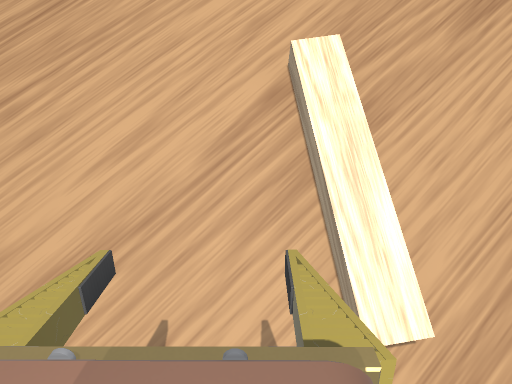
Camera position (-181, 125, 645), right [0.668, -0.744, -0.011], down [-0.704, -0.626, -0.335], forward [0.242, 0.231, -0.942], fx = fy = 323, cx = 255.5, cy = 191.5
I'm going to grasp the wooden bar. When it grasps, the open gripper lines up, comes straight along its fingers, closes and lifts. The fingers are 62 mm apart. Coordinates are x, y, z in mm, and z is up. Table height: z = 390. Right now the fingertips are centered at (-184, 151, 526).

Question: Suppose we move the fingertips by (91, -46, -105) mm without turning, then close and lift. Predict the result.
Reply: It's held firmly, and lifts cleanly.
